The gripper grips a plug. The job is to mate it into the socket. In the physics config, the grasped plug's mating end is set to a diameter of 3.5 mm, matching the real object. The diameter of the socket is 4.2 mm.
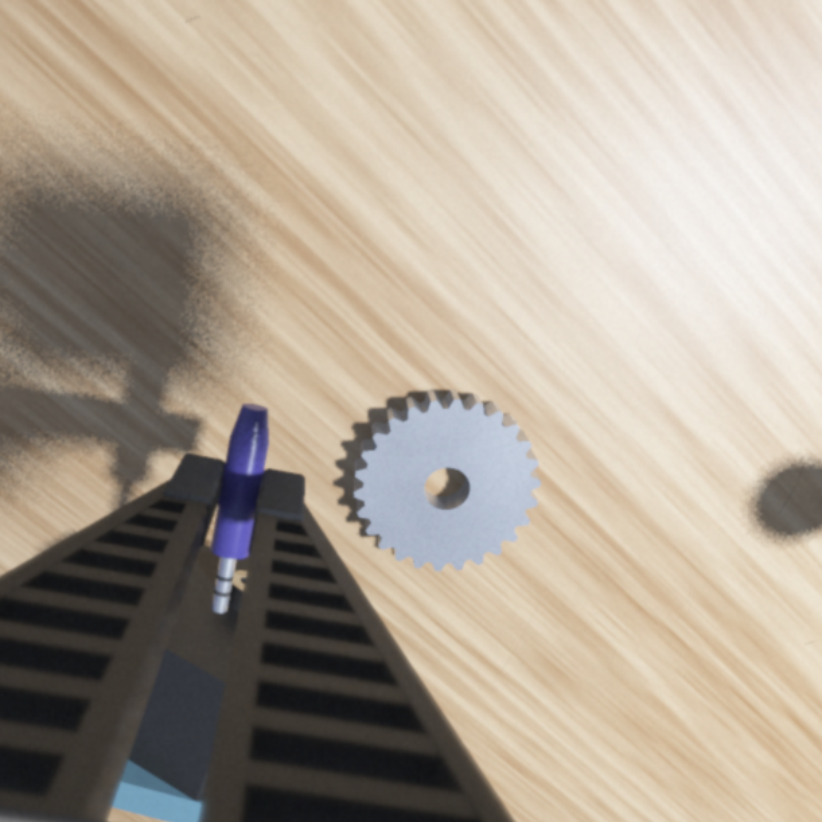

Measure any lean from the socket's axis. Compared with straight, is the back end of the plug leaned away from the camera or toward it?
Away from the camera
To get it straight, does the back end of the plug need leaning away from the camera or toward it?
Toward the camera
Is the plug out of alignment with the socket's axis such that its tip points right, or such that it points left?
right
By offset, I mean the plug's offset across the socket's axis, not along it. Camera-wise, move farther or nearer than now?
Farther
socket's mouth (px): (248, 581)
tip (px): (218, 611)
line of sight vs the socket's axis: 61°
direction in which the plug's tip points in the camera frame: [-0.20, 0.94, 0.28]
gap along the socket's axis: 1.6 mm
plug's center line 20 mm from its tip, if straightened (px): (246, 532)
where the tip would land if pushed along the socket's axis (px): (216, 617)
